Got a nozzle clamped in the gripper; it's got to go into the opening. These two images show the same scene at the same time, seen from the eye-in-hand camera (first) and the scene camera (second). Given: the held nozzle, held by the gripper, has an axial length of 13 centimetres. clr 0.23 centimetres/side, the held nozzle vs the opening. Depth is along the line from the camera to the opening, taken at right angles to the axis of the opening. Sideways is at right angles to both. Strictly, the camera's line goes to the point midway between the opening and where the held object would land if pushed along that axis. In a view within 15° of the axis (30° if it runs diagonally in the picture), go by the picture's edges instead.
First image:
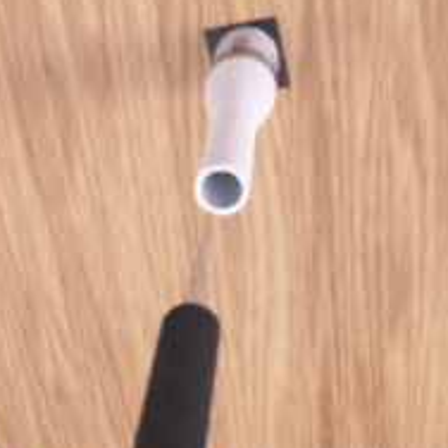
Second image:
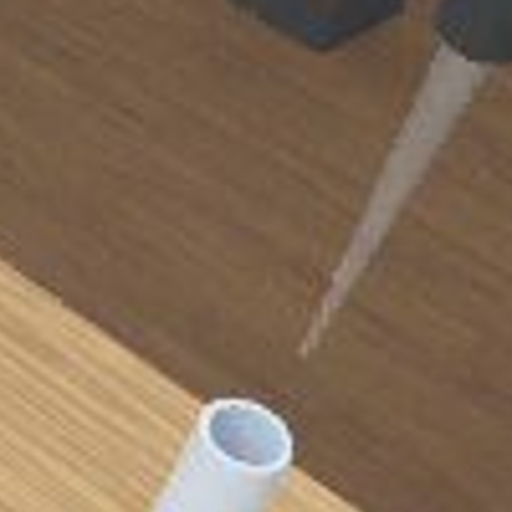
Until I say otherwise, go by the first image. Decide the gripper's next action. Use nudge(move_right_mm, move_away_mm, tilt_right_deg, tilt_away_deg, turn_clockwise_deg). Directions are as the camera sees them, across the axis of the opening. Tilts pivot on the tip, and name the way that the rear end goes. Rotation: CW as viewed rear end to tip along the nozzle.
nudge(1.2, 1.2, 0, 0, 0)
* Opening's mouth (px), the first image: (221, 189)
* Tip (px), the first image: (212, 211)
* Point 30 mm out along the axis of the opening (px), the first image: (213, 238)
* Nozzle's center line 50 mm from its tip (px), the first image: (193, 313)
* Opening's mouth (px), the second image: (246, 435)
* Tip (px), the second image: (304, 353)
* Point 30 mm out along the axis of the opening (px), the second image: (326, 285)
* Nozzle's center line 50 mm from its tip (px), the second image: (457, 70)
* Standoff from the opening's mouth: 18 mm
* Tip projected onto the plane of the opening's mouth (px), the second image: (257, 439)
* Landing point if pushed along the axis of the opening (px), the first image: (217, 184)
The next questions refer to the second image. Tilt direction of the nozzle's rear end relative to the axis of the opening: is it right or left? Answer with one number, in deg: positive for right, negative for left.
0
